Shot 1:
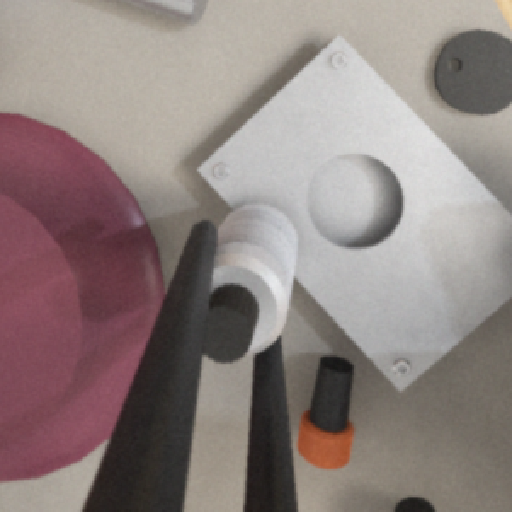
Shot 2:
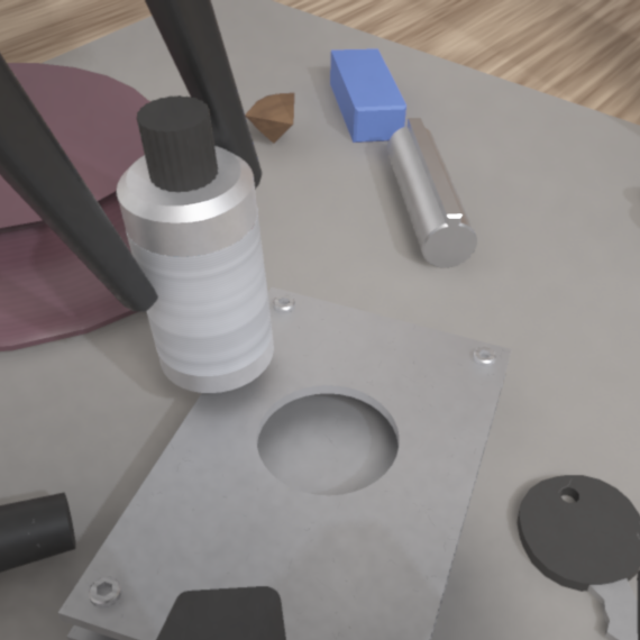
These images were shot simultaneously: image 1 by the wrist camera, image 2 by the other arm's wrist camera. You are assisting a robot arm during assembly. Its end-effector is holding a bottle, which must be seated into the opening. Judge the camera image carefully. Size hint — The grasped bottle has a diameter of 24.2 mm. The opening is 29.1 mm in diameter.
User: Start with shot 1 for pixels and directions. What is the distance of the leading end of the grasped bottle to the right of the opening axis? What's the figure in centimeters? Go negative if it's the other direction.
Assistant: -2.90

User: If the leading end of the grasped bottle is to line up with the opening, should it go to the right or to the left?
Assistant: Right

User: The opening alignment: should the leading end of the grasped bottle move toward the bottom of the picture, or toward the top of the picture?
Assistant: Up

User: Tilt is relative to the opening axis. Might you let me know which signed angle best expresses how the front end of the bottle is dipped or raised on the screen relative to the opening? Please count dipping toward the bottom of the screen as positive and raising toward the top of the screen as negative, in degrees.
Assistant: -3.9°

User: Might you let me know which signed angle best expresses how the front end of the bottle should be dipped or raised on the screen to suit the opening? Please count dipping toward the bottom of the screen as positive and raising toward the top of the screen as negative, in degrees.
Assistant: +3.9°

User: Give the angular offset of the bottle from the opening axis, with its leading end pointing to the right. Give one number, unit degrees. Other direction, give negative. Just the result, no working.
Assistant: 1.0

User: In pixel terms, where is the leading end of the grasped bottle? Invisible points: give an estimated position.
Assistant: [258, 241]

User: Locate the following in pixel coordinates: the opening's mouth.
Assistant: [354, 201]

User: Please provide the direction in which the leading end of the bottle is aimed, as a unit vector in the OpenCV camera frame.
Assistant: [0.13, -0.09, 0.99]

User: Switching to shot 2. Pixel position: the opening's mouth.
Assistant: [328, 436]

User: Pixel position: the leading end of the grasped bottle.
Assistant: [218, 357]

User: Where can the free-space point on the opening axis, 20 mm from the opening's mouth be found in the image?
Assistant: [331, 368]

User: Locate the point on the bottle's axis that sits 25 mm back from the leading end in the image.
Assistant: [202, 269]

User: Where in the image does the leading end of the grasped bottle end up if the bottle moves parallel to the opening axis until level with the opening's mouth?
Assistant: [219, 364]

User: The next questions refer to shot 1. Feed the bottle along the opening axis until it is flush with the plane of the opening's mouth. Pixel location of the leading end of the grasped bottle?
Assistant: [259, 239]

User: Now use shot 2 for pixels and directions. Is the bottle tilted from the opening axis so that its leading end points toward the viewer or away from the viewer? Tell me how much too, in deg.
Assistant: 0.6 degrees away

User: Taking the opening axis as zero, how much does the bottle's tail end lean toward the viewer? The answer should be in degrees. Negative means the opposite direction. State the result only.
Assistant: 0.6
